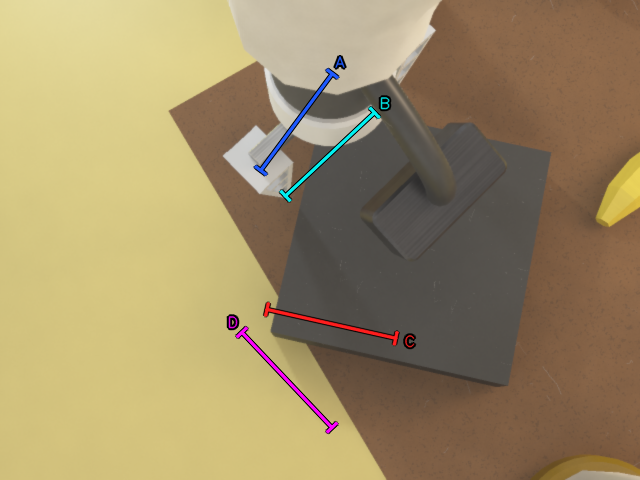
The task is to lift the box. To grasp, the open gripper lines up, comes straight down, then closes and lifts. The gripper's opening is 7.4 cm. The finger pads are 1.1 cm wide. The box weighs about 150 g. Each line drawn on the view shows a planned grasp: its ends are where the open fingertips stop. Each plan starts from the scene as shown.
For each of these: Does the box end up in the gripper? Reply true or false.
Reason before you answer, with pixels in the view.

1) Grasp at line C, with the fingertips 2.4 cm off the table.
Open fingertips: [267, 309] and [395, 338]
Way in: a finger hits the box at [401, 348].
Answer: false

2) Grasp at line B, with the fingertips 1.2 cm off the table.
Open fingertips: [285, 195] and [374, 112]
Way in: clear.
The fingers overlap it by 2.1 cm from their tips.
They meet a corner or a slope.
That's too steep for friction to hold.
Answer: false
